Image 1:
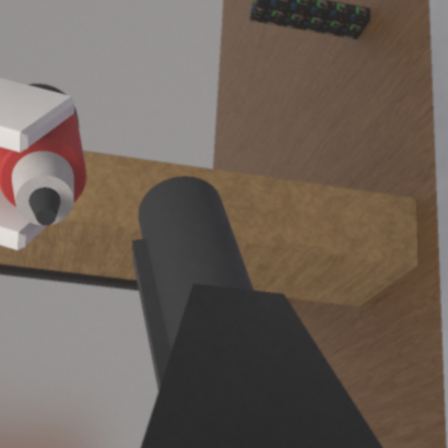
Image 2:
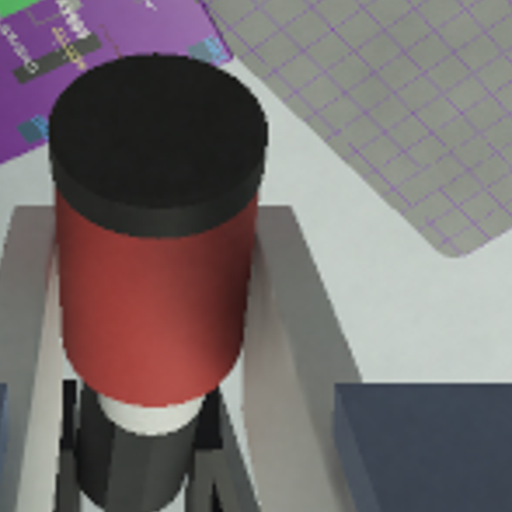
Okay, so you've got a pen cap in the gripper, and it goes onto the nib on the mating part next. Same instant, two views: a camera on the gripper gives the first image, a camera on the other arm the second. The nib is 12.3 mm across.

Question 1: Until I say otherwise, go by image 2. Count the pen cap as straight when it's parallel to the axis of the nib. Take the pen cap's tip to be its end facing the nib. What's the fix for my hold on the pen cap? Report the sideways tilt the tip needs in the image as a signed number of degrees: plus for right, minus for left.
-4°

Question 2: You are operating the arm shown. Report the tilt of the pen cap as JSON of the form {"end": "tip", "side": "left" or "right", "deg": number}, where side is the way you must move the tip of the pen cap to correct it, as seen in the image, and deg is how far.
{"end": "tip", "side": "left", "deg": 4}

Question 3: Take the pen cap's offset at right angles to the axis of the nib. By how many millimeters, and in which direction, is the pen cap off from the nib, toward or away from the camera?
25.3 mm away from the camera

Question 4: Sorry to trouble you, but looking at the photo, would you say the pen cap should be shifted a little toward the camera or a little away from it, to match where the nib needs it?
toward

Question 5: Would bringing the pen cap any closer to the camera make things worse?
No

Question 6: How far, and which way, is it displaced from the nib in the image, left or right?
0.9 mm right
